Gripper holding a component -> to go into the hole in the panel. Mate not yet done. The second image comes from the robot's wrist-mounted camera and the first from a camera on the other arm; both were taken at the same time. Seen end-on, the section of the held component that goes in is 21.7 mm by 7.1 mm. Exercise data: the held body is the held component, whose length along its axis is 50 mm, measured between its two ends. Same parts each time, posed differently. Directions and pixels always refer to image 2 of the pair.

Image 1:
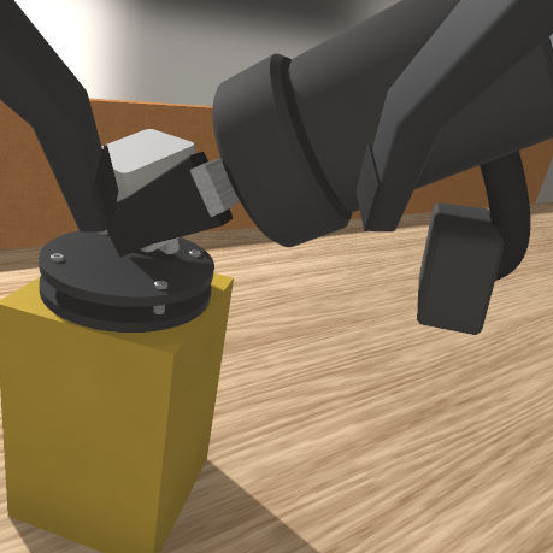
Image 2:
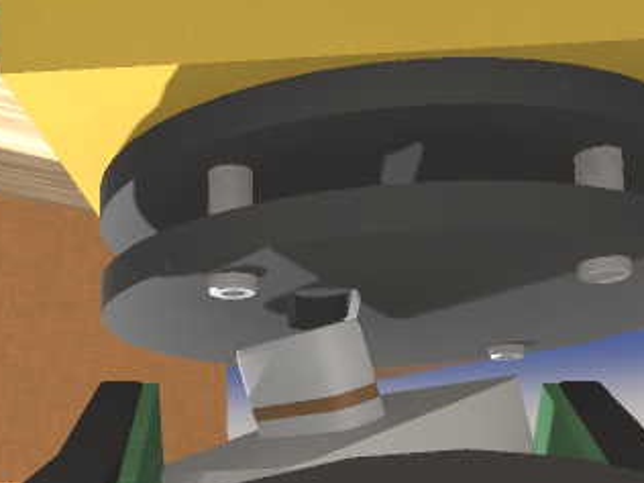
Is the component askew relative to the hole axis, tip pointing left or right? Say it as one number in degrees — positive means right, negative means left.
-14

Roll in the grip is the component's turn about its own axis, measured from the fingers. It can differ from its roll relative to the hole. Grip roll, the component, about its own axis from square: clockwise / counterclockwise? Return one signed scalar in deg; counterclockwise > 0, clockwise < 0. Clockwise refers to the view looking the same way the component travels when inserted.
-33

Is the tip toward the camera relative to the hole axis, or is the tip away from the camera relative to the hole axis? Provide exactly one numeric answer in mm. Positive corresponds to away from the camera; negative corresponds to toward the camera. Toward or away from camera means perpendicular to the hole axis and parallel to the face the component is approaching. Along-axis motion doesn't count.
-3.4

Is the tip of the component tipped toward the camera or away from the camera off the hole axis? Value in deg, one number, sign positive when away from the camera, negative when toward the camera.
-13
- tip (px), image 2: x=292, y=335

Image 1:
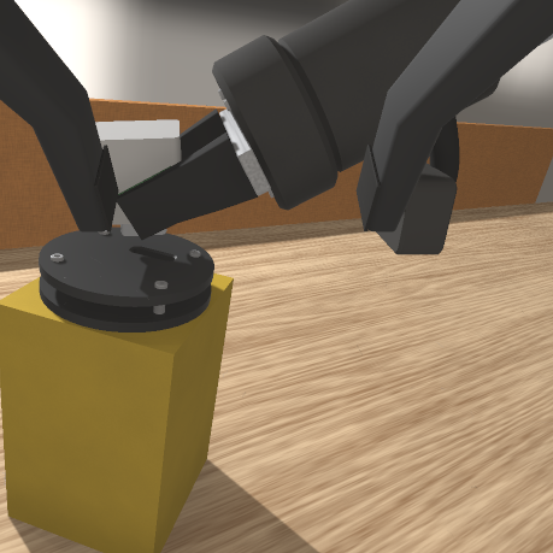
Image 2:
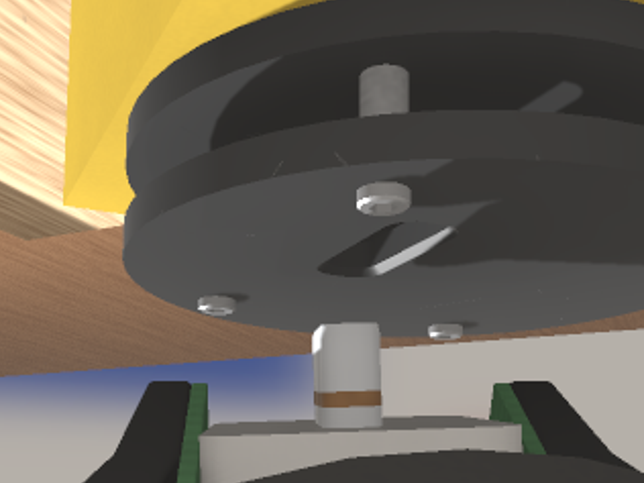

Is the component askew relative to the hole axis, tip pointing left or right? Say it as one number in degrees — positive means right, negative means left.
-2

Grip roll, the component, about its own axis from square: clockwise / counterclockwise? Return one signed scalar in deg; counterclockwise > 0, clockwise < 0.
0

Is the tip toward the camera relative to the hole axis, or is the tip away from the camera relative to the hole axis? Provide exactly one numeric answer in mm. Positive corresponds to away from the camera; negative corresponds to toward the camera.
4.4

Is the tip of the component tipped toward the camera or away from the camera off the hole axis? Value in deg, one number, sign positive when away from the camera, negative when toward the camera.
-9
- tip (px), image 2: x=343, y=328

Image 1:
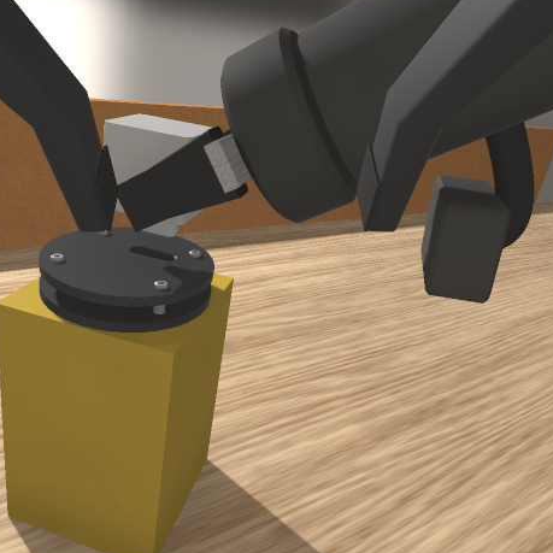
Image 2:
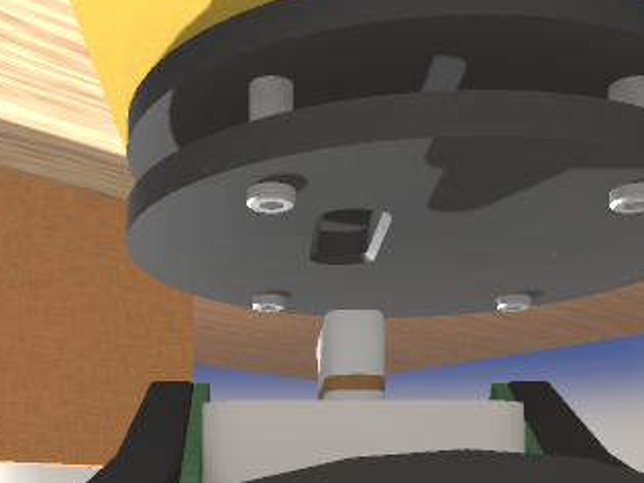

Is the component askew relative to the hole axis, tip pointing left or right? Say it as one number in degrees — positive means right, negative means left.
0

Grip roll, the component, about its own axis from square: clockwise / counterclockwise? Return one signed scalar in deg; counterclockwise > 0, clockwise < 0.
0

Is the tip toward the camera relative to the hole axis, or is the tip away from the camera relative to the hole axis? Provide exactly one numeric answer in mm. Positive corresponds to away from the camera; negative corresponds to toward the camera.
0.0

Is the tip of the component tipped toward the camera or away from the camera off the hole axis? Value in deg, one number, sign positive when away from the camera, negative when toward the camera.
0
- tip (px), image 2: x=348, y=327

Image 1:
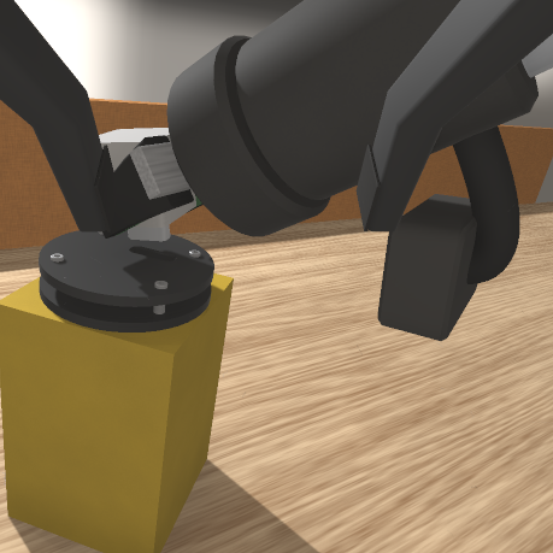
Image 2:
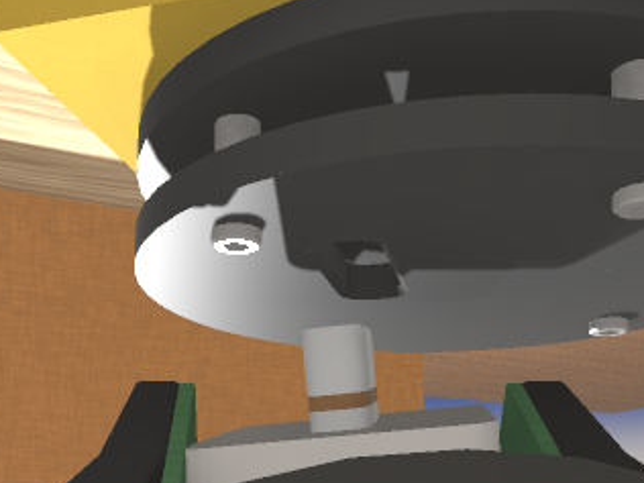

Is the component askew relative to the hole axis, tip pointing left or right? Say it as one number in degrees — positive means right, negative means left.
-6

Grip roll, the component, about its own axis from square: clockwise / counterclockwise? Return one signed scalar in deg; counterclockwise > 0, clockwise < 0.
11

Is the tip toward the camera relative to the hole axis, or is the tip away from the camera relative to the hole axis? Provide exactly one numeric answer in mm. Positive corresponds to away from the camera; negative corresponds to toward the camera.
4.6

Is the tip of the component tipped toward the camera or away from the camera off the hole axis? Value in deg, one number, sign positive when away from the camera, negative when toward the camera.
-11
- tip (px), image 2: x=338, y=329
